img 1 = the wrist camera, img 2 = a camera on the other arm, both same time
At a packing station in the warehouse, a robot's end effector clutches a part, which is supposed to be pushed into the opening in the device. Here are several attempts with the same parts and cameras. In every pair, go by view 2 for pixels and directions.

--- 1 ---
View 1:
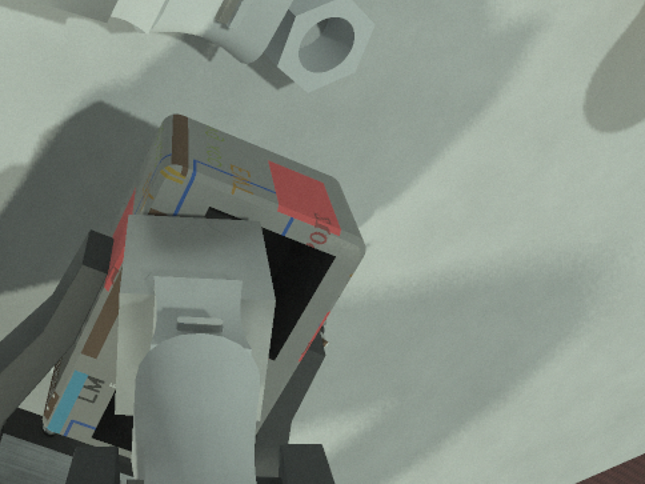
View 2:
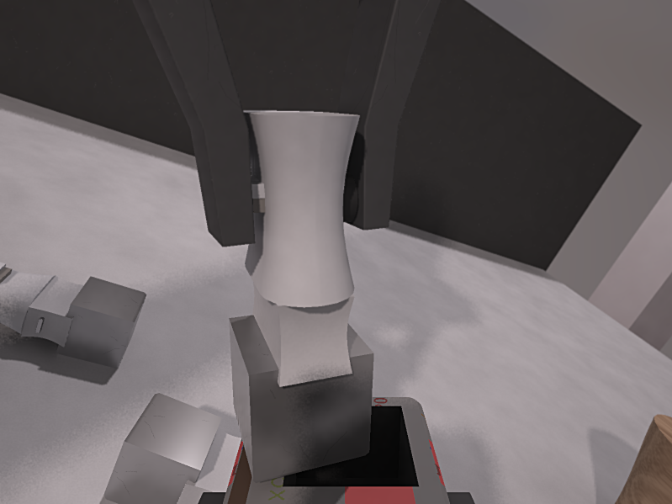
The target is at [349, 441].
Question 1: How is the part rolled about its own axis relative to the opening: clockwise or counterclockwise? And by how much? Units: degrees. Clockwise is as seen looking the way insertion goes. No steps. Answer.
20 degrees counterclockwise

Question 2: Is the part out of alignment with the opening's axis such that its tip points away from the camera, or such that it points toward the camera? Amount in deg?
1 degree away

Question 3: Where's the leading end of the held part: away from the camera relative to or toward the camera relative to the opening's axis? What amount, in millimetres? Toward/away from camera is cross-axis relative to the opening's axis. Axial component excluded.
0.9 mm away

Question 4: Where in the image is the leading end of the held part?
[297, 432]

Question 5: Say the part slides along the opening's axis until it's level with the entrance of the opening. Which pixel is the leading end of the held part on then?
[297, 440]

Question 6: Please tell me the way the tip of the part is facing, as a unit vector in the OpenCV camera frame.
[-0.02, 0.95, 0.30]

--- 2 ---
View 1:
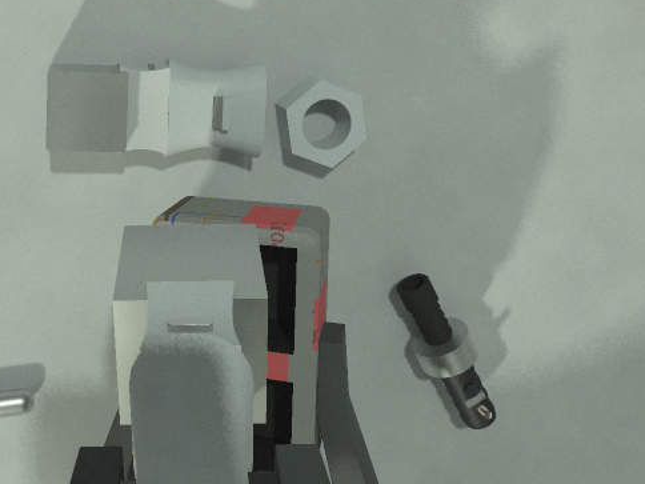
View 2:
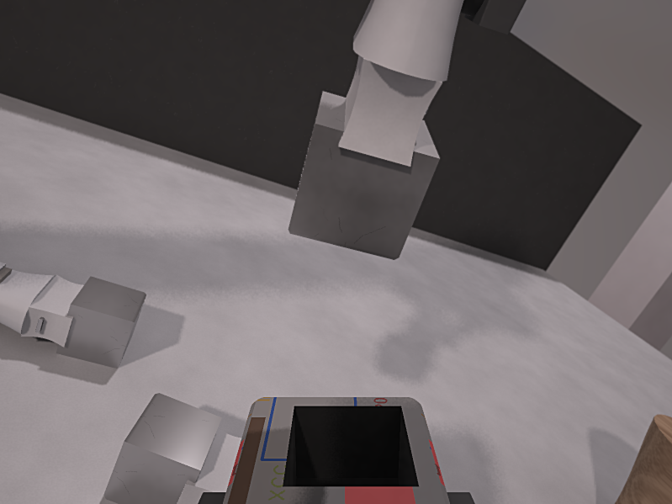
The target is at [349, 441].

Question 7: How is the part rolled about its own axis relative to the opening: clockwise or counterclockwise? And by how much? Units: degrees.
0 degrees

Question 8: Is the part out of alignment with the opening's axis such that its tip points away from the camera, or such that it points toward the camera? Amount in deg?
16 degrees away

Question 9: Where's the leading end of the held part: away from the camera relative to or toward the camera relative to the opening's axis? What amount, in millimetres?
22.6 mm away

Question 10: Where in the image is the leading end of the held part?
[343, 221]

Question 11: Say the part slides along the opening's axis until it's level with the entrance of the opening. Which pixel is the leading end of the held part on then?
[343, 394]

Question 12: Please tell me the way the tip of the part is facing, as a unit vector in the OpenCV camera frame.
[-0.27, 0.81, 0.52]

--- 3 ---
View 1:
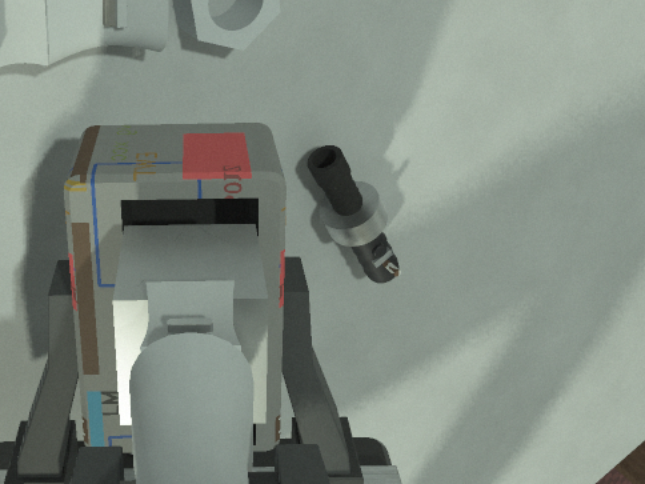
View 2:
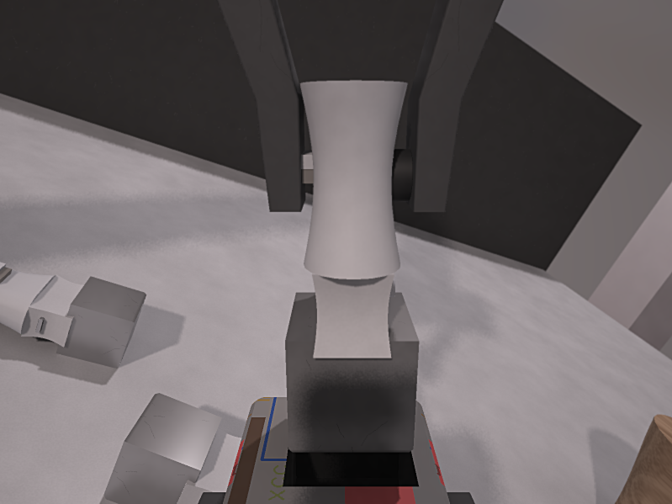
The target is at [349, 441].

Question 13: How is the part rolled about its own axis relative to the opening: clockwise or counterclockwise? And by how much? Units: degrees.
0 degrees

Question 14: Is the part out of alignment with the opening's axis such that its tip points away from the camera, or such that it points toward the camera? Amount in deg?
0 degrees

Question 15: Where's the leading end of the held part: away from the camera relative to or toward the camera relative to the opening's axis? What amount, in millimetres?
0.0 mm

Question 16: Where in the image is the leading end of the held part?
[349, 416]

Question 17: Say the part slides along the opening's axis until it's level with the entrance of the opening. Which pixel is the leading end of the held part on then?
[349, 441]

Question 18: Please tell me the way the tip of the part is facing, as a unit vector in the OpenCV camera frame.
[0.00, 0.96, 0.28]

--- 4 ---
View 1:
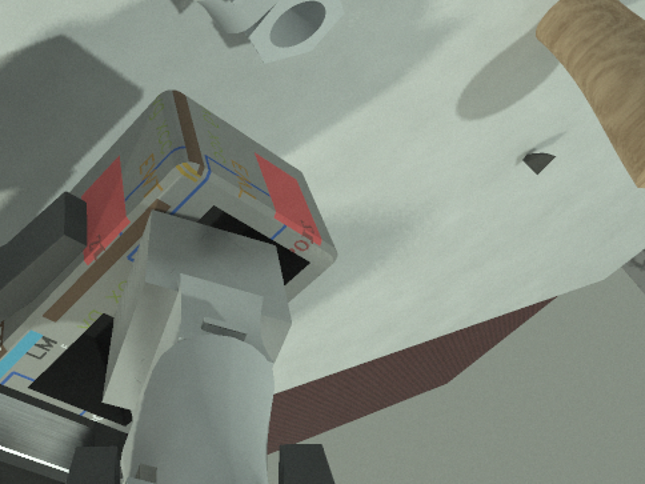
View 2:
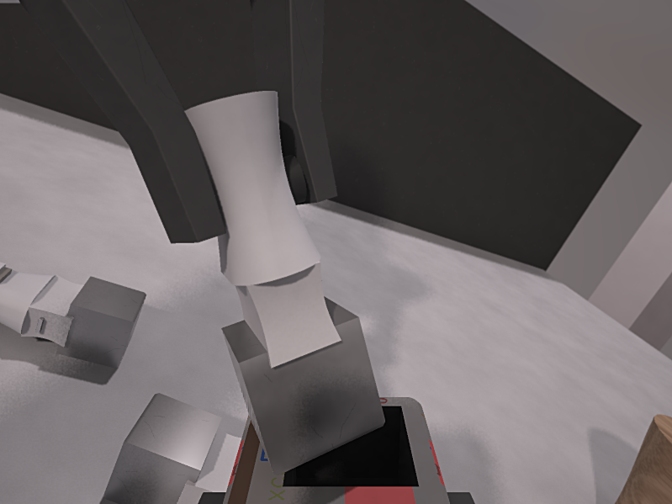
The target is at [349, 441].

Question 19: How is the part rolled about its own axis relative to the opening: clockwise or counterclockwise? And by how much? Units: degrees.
22 degrees counterclockwise

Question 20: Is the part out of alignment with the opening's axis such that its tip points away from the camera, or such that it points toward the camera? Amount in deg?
4 degrees toward

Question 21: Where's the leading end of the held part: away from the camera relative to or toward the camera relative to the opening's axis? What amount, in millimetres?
0.2 mm away

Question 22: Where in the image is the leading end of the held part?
[314, 424]

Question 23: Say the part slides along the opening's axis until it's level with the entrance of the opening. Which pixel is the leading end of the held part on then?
[314, 441]

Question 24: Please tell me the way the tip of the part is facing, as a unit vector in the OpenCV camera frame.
[0.24, 0.95, 0.20]

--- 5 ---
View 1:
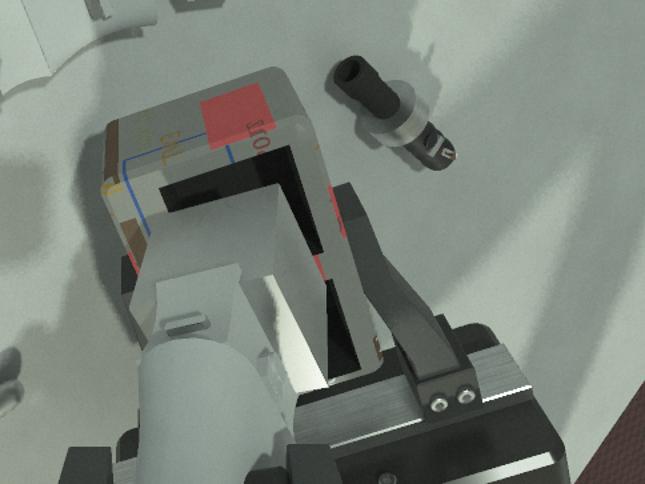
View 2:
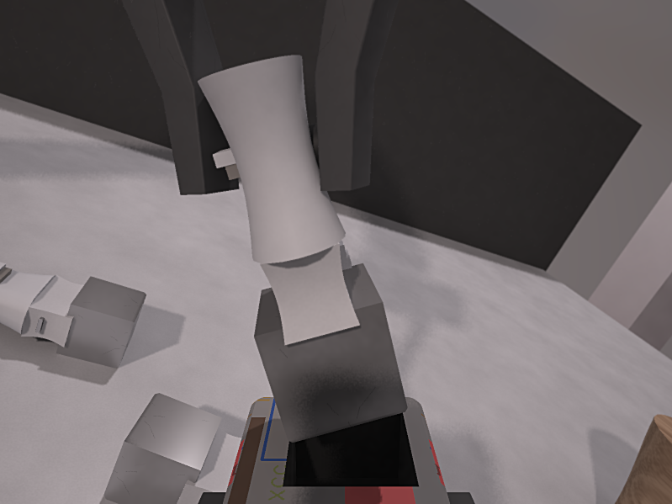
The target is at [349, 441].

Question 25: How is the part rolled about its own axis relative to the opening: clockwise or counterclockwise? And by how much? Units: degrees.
5 degrees counterclockwise

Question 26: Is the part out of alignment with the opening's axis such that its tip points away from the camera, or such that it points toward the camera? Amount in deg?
1 degree away

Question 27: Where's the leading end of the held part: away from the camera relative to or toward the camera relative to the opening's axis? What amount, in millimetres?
2.2 mm away

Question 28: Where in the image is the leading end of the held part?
[342, 394]

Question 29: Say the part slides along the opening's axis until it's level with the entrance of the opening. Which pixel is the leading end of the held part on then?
[342, 435]

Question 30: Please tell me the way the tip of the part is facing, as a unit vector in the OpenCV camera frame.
[0.24, 0.93, 0.29]

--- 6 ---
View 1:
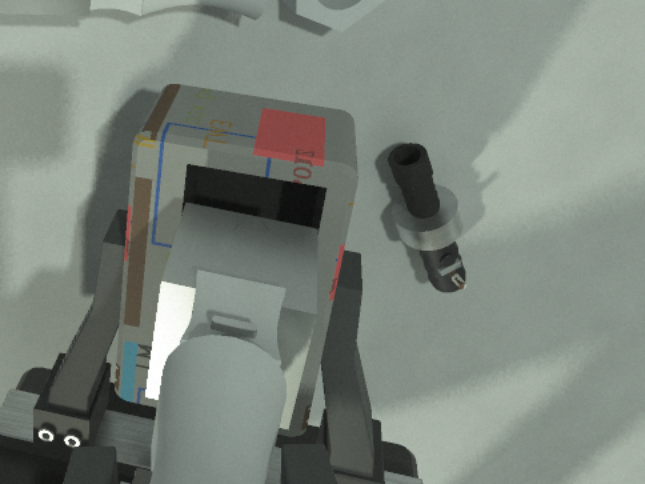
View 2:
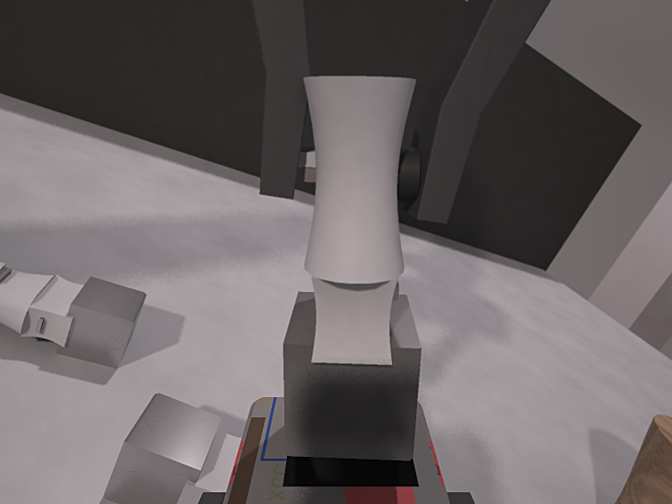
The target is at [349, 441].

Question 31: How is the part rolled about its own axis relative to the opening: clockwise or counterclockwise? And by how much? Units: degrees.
2 degrees clockwise

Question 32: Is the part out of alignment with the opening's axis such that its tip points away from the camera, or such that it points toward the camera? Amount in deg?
1 degree away

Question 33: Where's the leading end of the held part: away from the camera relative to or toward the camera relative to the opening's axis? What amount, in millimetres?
2.9 mm toward

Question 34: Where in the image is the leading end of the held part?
[349, 420]

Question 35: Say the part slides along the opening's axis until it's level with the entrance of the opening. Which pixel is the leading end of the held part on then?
[348, 448]

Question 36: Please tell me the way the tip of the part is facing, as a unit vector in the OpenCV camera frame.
[-0.02, 0.95, 0.30]
